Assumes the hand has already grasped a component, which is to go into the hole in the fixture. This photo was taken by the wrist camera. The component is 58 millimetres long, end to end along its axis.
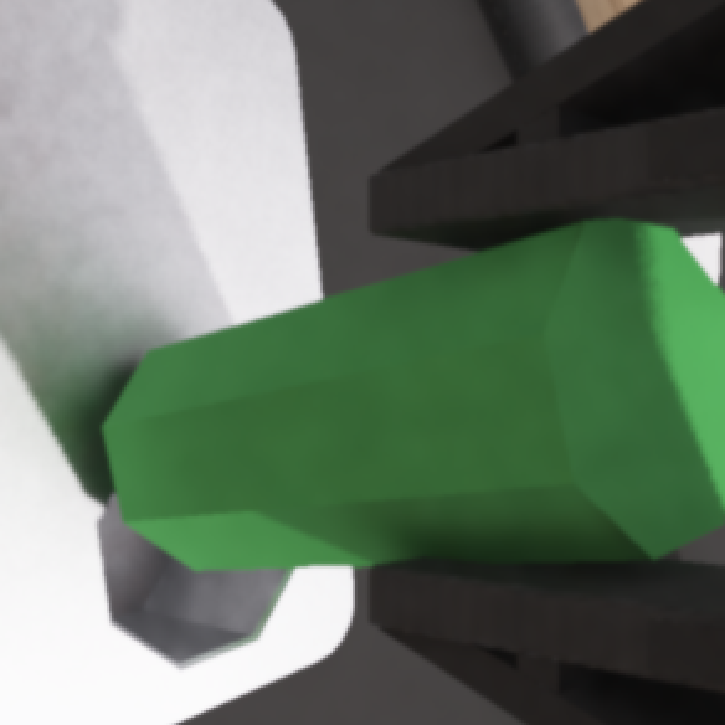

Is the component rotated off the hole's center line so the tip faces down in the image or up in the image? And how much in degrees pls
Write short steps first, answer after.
Tip at (209, 451)
50 mm back along its center line: (568, 394)
If it were straight, that would be at (590, 472)
The difference has a component of 72.8 px up in the image
At about 12.65 px/mm, that's 72.8 / 12.65 = 5.8 mm
Its rear end leans asin(5.8 / 50) = 7° that way, so its tip points down in the image
=> 7° down

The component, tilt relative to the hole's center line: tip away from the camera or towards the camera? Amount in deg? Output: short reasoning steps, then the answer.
Tip at (209, 451)
50 mm back along its center line: (568, 394)
If it were straight, that would be at (590, 472)
The difference has a component of 24.4 px towards the camera
At about 7.38 px/mm, that's 24.4 / 7.38 = 3.3 mm
Its rear end leans asin(3.3 / 50) = 4° that way, so its tip points away from the camera
=> 4° away

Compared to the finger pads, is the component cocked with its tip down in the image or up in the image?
Down

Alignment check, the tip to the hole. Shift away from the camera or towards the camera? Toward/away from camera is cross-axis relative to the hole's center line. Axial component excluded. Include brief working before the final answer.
Tip at (209, 451), hole at (206, 542)
Gap along the axis ≈ 4.2 mm
Pushed straight in, it lands at (187, 450)
Its miss has a component of 30.6 px towards the camera
Scale that way ≈ 7.29 px/mm
Offset = 30.6 / 7.29 = 4.2 mm
=> Away
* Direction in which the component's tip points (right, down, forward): [-0.70, 0.12, 0.70]
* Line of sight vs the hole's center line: 37°
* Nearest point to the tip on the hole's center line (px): (229, 545)
